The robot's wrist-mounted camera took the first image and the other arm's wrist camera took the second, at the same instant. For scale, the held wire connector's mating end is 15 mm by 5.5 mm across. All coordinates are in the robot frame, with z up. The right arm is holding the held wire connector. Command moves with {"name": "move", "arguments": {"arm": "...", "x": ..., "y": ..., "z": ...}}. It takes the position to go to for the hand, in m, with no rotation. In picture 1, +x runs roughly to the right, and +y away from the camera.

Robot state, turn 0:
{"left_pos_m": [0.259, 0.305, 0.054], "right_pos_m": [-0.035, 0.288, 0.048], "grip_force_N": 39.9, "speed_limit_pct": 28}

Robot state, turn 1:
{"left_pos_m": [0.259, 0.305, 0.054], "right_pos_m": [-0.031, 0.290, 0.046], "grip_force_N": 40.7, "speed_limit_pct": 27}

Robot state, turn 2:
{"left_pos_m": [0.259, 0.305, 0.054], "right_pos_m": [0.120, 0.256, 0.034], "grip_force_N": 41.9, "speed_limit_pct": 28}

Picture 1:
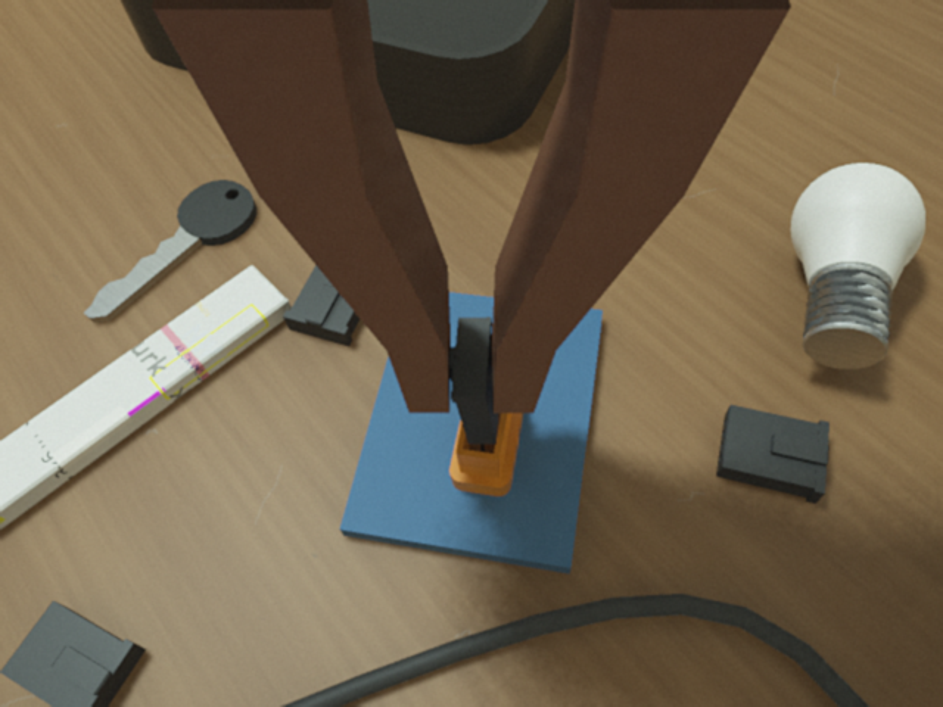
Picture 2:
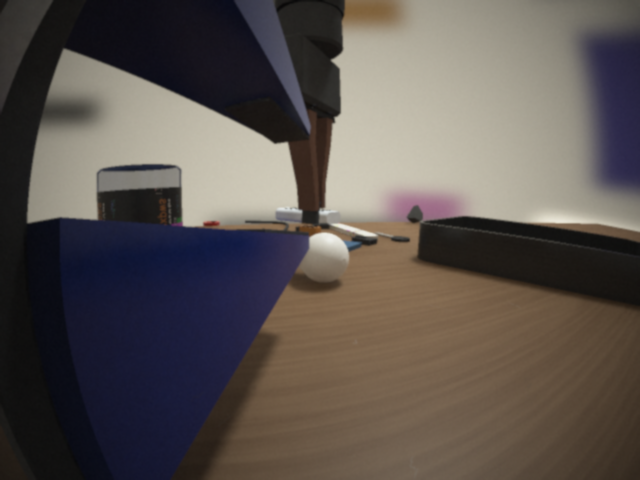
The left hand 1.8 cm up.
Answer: {"name": "move", "arguments": {"arm": "left", "x": 0.259, "y": 0.305, "z": 0.072}}

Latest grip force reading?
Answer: 41.9 N

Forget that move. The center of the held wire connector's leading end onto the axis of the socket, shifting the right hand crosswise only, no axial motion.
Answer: {"name": "move", "arguments": {"arm": "right", "x": 0.120, "y": 0.256, "z": 0.034}}

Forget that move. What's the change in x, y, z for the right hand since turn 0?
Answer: [0.155, -0.032, -0.014]
